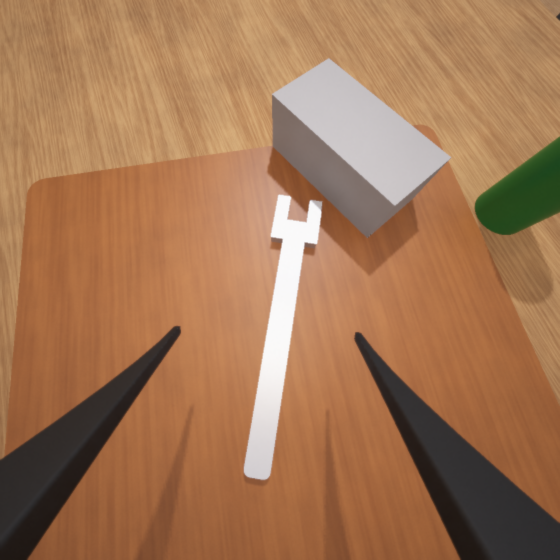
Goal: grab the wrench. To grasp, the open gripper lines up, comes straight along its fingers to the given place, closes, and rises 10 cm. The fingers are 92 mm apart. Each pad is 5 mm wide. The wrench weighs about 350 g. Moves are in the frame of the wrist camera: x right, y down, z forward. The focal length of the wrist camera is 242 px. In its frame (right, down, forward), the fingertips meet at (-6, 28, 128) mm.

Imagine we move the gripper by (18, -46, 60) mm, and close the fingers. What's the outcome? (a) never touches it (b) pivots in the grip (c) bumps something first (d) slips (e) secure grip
a
